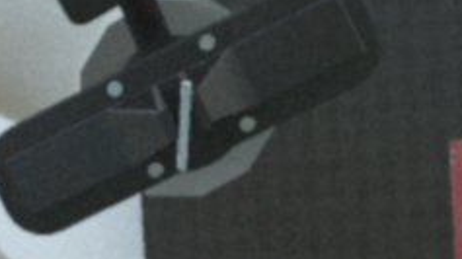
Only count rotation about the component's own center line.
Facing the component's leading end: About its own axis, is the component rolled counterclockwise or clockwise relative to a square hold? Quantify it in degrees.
29° clockwise
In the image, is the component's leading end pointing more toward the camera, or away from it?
Toward
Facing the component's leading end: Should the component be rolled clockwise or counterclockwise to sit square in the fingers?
Counterclockwise
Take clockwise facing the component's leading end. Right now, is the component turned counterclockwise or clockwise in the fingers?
Clockwise
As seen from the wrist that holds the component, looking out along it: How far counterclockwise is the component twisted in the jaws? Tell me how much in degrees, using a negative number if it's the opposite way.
29
